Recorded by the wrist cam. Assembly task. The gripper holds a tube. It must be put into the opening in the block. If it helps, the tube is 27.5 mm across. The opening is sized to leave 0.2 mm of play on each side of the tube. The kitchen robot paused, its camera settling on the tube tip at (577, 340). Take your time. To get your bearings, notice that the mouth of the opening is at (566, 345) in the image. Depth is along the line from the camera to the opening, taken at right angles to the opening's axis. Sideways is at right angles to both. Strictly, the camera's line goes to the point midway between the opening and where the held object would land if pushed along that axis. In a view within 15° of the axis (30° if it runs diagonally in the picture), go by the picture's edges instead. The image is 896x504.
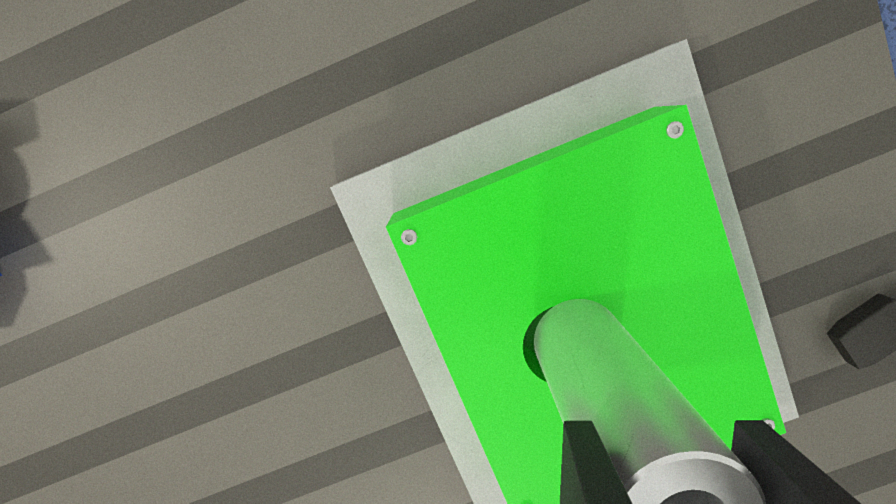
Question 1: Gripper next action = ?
Shift the tube 4 mm left. Then push it straight in.
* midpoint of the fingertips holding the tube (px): (659, 466)
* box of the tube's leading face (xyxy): [534, 298, 620, 380]
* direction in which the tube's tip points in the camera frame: [-0.01, -0.22, 0.97]

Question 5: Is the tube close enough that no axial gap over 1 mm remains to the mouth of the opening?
yes
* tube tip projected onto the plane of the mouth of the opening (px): (576, 339)
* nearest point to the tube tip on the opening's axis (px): (566, 346)
